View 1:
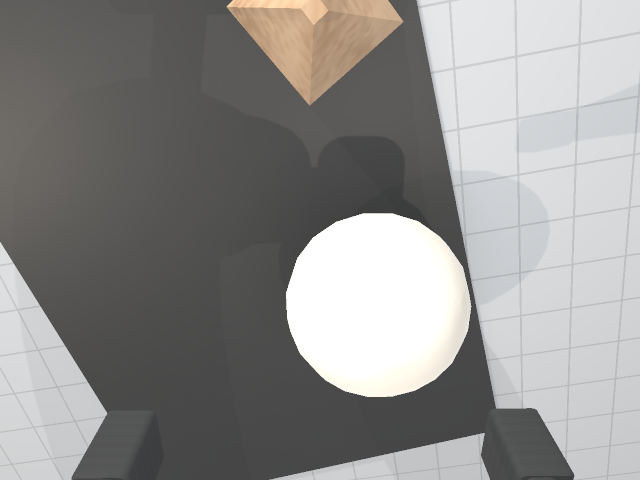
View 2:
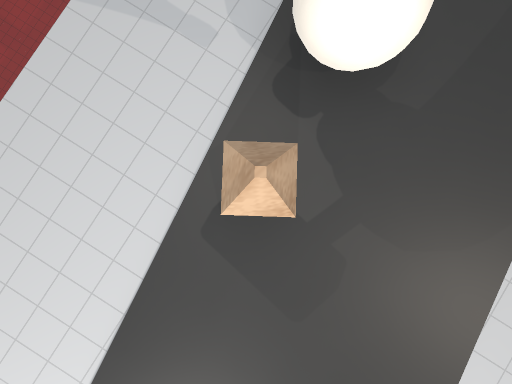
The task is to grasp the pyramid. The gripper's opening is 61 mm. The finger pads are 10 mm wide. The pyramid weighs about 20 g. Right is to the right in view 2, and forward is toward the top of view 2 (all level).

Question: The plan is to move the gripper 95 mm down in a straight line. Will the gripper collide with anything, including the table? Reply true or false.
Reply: true
